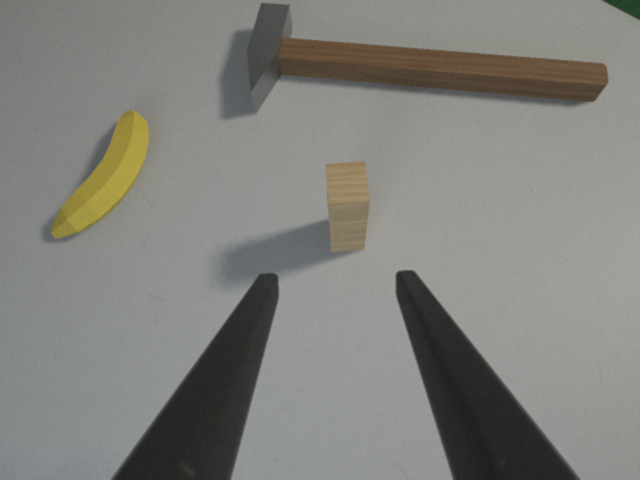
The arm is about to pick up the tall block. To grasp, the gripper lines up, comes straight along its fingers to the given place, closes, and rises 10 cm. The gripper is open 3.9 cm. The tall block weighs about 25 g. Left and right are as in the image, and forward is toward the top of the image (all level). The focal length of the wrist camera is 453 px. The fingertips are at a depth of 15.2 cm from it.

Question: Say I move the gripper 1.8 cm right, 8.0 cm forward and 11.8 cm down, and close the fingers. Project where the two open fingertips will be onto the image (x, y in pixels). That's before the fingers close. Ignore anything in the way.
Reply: [334, 225] and [395, 223]

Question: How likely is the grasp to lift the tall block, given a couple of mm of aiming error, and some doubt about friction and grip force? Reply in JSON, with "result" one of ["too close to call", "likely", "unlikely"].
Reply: {"result": "unlikely"}

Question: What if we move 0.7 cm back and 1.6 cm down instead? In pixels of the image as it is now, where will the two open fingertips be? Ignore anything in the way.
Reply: [283, 317] and [391, 315]

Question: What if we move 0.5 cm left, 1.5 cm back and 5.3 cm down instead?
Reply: [282, 358] and [373, 356]
